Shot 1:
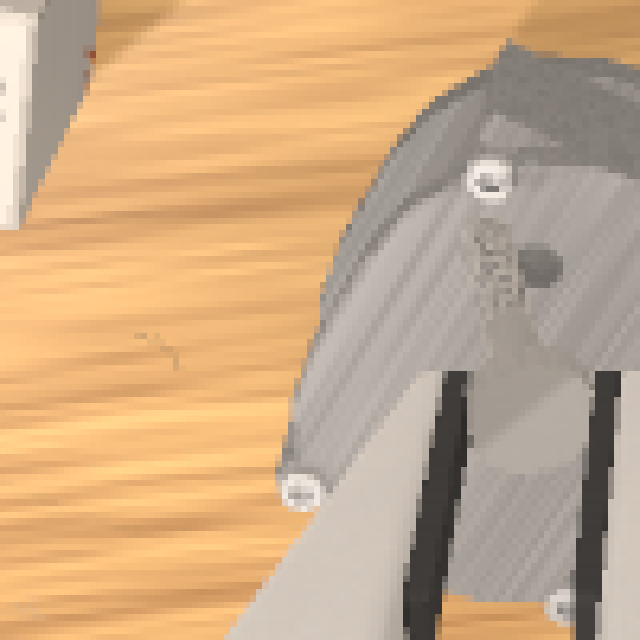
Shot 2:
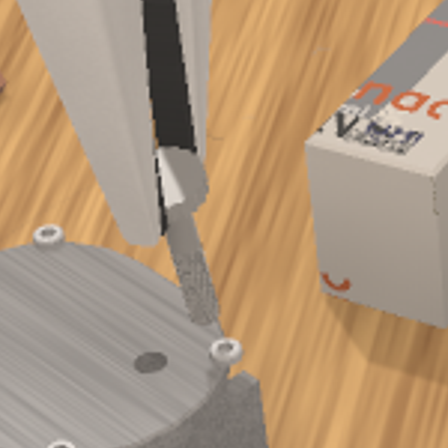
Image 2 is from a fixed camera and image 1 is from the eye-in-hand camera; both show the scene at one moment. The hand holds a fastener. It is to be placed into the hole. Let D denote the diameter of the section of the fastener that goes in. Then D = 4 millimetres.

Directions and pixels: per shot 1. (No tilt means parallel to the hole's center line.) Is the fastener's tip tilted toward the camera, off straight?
No.

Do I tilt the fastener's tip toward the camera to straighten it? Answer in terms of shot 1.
Yes.

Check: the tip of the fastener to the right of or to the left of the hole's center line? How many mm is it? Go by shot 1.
left, 5 mm

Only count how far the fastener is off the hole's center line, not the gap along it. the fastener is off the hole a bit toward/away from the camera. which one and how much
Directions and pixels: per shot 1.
toward, 6 mm

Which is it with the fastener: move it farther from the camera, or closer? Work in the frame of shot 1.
Move it farther from the camera, 6 mm.

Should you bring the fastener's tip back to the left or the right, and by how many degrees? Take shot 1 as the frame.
The right, 13.1°
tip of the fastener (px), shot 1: (485, 237)
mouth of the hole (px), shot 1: (537, 266)
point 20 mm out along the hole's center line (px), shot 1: (516, 408)
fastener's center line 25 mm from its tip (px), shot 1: (533, 415)
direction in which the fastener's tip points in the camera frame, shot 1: [-0.23, -0.47, 0.85]
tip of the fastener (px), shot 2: (205, 313)
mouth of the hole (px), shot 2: (150, 362)
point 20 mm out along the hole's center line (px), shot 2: (128, 235)
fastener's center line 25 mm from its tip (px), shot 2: (165, 181)
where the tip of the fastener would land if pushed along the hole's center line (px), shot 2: (211, 353)
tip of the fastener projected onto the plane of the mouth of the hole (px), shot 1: (492, 195)
